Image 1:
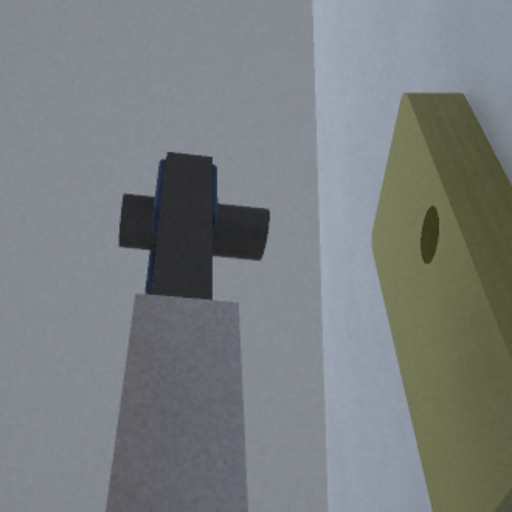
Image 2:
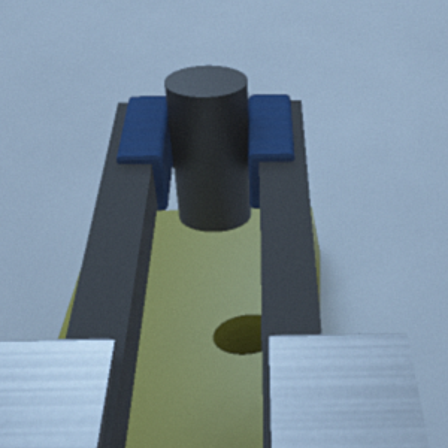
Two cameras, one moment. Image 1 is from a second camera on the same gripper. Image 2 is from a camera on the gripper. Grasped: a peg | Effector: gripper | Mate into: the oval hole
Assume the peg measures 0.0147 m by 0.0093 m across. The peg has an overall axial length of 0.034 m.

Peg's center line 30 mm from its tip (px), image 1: (138, 222)
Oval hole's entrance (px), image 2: (247, 334)
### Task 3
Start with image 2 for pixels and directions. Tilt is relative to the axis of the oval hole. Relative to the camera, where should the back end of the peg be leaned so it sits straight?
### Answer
Away from the camera
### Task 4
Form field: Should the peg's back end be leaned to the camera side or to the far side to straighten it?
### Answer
The back end should be leaned 4° to the far side.
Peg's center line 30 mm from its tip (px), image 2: (207, 98)
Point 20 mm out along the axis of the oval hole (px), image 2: (231, 277)
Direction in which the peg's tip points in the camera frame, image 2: [0.00, 0.80, 0.61]
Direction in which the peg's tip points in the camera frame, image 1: [0.99, 0.11, 0.11]
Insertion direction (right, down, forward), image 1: [1.00, 0.00, -0.01]
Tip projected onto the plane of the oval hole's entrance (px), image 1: (430, 235)
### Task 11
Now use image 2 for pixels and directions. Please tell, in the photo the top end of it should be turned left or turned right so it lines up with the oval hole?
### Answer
left
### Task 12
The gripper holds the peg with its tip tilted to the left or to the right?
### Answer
The tip is tilted to the left.
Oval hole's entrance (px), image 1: (429, 235)
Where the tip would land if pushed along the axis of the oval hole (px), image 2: (249, 336)
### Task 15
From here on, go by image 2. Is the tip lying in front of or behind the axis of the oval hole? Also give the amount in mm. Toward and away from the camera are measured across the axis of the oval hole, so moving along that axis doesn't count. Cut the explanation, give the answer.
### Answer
In front, 0.8 mm
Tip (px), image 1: (263, 235)
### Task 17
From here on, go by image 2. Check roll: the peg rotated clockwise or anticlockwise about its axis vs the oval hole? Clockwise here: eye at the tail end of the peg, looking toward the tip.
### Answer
Anticlockwise
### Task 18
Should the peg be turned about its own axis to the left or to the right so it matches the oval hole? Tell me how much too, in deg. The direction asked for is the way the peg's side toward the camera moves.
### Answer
Left, 4 degrees
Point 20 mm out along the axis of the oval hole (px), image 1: (346, 235)
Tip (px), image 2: (215, 215)
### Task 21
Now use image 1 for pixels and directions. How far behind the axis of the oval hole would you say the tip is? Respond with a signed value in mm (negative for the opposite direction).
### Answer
-0.9
